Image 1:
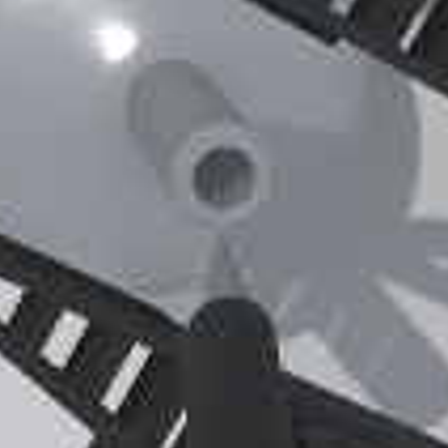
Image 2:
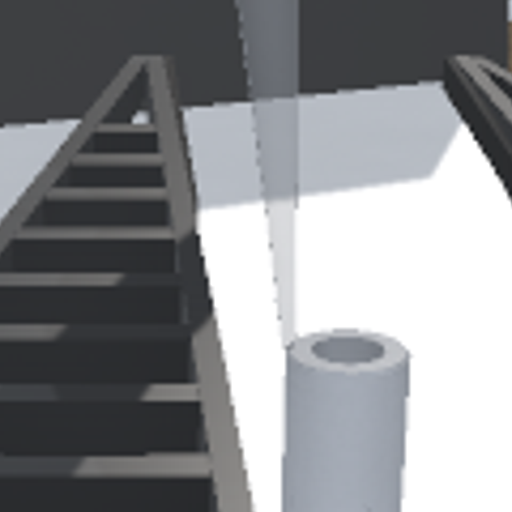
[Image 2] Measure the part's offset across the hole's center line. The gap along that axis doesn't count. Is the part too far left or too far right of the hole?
left
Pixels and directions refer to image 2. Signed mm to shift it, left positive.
-5.6 mm
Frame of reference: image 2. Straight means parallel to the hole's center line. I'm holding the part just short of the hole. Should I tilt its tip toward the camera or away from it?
Away from the camera.
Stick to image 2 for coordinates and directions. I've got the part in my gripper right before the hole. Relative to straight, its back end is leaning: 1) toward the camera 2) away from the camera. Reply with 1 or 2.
2
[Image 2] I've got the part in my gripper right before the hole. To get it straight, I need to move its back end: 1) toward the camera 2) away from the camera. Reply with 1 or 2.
1
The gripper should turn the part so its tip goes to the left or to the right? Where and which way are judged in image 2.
So the tip goes to the left.
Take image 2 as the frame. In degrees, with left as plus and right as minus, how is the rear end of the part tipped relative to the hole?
+4°
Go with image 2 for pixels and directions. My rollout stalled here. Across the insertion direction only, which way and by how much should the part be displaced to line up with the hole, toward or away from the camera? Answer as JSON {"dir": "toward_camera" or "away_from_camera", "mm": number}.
{"dir": "away_from_camera", "mm": 3.9}
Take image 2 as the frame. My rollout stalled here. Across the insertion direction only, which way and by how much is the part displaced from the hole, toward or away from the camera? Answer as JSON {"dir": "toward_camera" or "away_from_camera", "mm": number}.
{"dir": "toward_camera", "mm": 3.9}
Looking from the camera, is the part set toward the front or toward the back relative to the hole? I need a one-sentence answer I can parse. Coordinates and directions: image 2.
It is set toward the front.
